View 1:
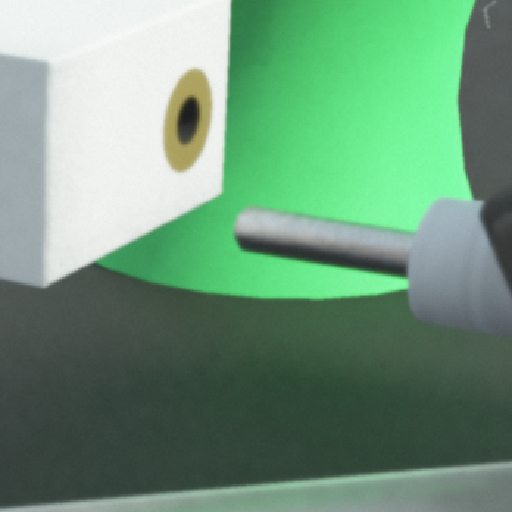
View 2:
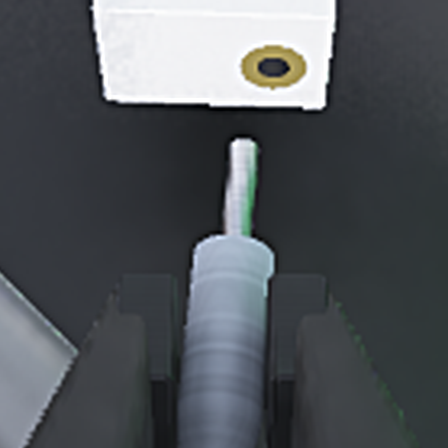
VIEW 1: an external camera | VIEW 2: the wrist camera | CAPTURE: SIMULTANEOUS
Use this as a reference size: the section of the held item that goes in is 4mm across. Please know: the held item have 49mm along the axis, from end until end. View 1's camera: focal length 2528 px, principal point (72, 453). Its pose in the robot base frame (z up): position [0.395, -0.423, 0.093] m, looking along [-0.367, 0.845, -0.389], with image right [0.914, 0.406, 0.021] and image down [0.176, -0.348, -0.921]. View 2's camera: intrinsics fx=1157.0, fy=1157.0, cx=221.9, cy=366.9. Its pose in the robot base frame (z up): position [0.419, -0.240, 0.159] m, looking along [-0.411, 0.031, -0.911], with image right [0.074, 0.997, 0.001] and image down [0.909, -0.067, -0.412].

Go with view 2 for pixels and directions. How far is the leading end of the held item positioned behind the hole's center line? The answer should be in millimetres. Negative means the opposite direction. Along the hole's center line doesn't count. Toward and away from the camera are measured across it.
7.4
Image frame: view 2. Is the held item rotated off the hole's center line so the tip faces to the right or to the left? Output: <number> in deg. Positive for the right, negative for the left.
2
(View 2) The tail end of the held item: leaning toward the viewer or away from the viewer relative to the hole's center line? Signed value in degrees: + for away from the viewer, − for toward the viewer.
-2
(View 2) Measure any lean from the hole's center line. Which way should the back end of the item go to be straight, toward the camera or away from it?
Away from the camera, by 2°.
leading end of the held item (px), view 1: (242, 227)
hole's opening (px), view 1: (187, 120)
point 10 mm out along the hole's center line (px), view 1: (292, 138)
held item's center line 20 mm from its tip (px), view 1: (458, 263)
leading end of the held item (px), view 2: (244, 145)
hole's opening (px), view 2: (273, 67)
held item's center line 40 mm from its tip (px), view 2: (219, 411)
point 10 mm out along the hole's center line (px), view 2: (271, 129)
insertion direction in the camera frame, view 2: [0.04, -0.91, 0.41]
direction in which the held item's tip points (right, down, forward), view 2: [0.08, -0.89, 0.45]
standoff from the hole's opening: 7.4 mm
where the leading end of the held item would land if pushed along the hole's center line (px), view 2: (246, 101)
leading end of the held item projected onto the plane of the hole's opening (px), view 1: (165, 212)
